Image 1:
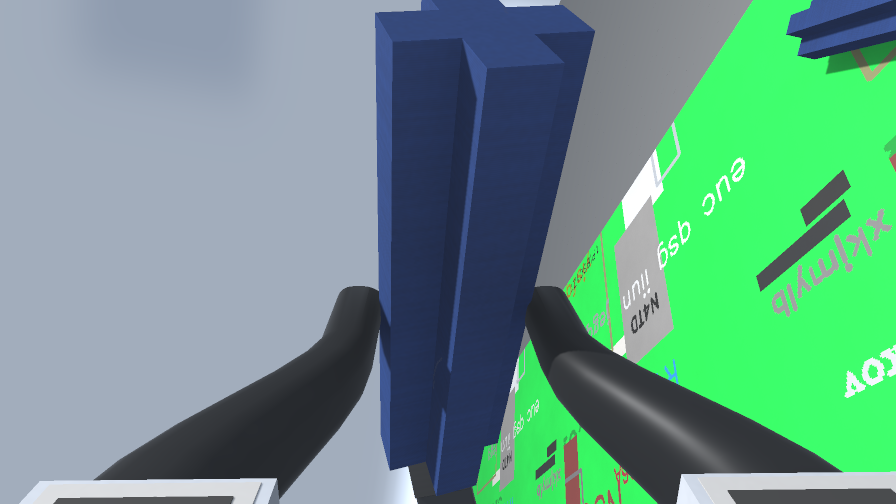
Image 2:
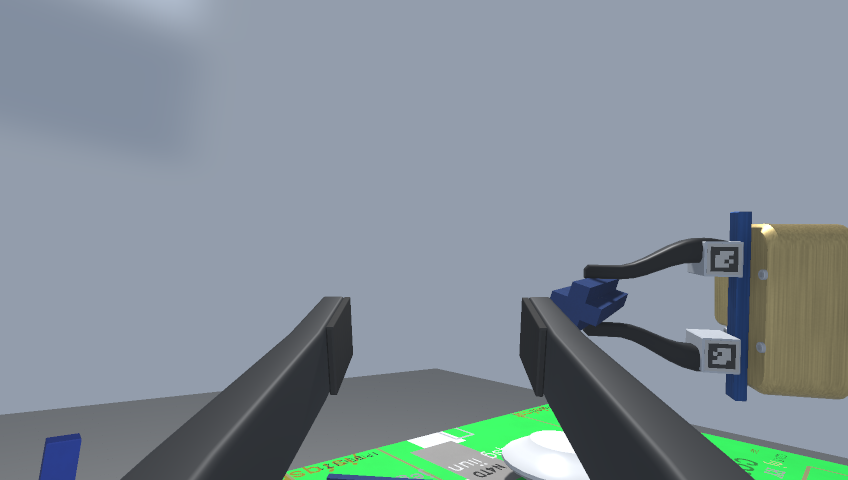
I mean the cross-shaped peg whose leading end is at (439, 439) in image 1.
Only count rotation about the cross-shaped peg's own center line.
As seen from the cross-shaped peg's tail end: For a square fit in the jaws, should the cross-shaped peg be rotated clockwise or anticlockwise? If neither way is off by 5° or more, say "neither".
clockwise

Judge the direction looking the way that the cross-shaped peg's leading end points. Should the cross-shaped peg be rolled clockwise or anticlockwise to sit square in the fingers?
clockwise

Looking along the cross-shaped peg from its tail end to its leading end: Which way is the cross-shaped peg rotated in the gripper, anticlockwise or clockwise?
anticlockwise

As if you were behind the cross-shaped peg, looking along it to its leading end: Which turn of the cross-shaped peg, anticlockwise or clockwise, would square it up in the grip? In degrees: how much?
16° clockwise
